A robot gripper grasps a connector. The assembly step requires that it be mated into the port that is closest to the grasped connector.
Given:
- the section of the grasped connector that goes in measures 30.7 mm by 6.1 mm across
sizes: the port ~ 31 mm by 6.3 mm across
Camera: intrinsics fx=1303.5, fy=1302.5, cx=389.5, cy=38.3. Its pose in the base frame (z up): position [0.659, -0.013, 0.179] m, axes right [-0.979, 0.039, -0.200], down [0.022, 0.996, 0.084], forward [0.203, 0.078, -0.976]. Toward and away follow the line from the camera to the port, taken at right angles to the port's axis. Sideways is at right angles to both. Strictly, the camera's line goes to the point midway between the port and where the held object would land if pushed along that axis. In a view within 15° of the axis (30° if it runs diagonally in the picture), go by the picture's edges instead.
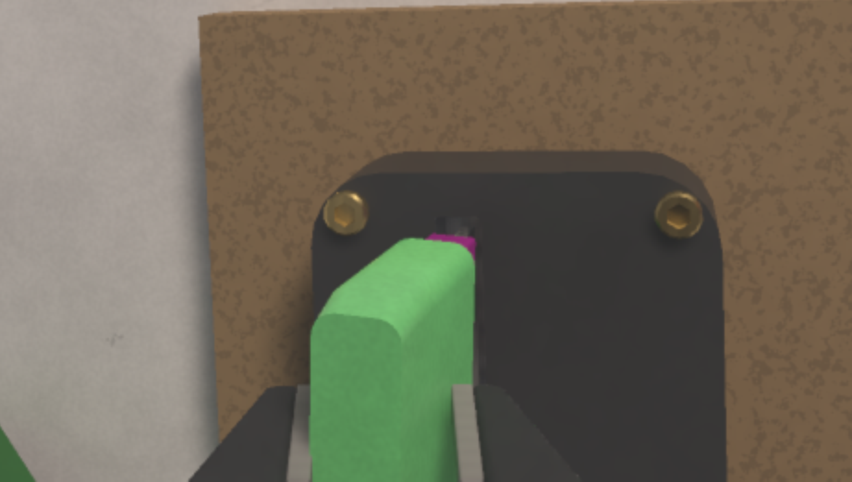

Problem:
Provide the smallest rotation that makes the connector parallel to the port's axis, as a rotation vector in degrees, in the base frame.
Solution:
[0, -7, 0]
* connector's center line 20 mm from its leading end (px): [402, 407]
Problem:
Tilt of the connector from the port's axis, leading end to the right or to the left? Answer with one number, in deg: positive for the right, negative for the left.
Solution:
+6
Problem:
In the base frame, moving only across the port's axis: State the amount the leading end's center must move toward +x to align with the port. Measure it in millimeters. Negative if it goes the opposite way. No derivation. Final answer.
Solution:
0.0
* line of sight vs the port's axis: 19 degrees
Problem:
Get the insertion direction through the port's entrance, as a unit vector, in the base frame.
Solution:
[0.00, 0.00, -1.00]
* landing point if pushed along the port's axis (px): [461, 329]
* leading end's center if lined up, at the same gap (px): [450, 351]
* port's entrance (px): [461, 329]
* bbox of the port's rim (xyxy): [434, 217, 488, 440]
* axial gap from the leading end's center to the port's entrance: 9.8 mm
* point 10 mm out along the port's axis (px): [450, 352]
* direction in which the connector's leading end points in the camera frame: [0.32, -0.09, 0.94]
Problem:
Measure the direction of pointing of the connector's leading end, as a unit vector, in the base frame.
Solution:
[-0.12, 0.00, -0.99]
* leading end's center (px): [450, 351]
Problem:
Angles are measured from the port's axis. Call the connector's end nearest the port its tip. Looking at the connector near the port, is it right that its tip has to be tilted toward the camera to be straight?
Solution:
No
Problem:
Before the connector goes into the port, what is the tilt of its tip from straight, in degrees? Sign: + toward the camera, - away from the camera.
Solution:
+3°
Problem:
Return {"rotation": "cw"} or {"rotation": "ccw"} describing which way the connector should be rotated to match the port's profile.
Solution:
{"rotation": "ccw"}
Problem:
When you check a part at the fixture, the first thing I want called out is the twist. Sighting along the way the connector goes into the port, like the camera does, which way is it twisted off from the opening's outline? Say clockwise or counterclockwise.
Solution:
clockwise
